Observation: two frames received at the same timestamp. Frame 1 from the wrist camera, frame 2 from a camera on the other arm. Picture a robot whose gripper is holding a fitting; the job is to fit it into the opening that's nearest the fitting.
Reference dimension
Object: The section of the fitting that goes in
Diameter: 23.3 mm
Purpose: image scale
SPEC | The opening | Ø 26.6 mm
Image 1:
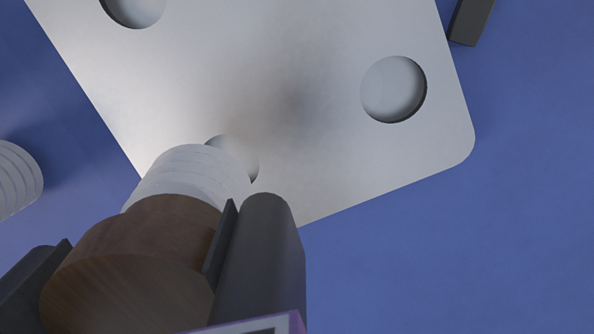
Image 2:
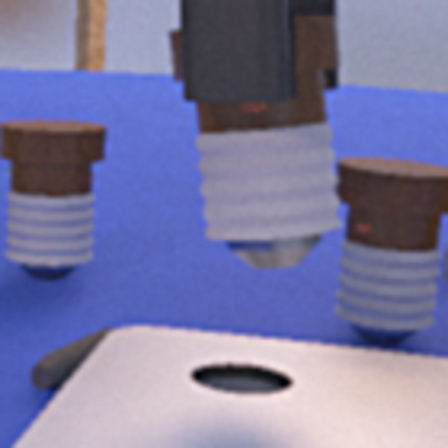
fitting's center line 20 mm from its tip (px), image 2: (268, 182)
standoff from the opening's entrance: 30.6 mm
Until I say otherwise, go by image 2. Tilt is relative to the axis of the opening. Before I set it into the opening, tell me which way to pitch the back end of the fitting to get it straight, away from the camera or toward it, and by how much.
Toward the camera by 2°
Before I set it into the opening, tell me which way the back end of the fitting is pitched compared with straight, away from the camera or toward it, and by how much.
Away from the camera by 2°
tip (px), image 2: (276, 264)
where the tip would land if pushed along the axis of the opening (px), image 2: (266, 383)
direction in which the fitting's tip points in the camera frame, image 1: [-0.01, -0.50, 0.87]
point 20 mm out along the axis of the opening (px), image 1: (217, 181)
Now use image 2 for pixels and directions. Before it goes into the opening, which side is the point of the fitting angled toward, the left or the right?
It's angled toward the right.
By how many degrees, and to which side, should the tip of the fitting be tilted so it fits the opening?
9° to the left
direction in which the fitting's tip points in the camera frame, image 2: [0.12, 0.95, 0.28]
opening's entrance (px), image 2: (241, 378)
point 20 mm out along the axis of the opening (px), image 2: (247, 301)
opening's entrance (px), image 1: (228, 163)
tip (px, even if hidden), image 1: (206, 175)
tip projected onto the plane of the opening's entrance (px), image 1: (225, 148)
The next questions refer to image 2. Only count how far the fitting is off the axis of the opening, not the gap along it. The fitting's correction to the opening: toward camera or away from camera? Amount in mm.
Away from camera, 2.5 mm.
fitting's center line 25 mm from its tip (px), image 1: (187, 221)
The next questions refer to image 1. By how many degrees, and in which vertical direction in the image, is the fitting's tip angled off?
9° up
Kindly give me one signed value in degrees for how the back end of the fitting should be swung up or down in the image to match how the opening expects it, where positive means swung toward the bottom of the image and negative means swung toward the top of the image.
-9°
